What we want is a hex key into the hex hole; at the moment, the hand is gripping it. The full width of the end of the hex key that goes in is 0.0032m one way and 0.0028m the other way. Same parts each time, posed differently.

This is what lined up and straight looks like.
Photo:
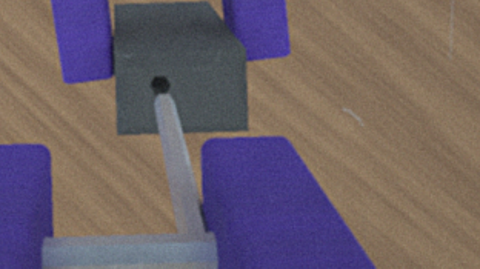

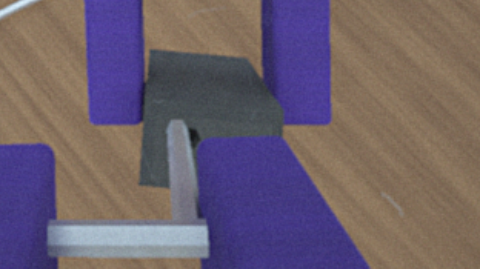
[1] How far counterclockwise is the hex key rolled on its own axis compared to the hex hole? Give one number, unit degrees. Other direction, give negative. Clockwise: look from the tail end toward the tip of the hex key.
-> 6
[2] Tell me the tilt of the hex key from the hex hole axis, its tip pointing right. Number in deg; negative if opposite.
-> -1

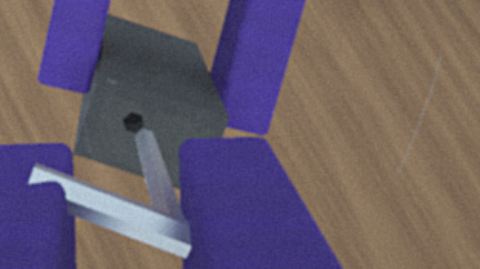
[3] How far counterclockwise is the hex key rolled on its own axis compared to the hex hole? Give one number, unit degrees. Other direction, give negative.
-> -1
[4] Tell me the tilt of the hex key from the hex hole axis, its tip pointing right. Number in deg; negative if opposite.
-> -2

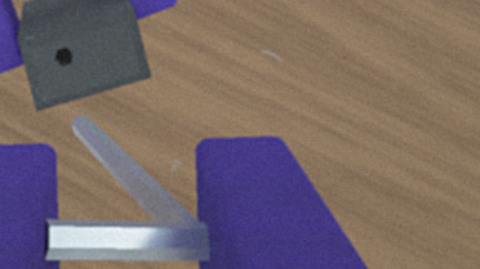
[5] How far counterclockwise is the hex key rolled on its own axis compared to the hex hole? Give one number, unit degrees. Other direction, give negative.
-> -23
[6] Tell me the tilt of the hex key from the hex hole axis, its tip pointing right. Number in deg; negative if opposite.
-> -11
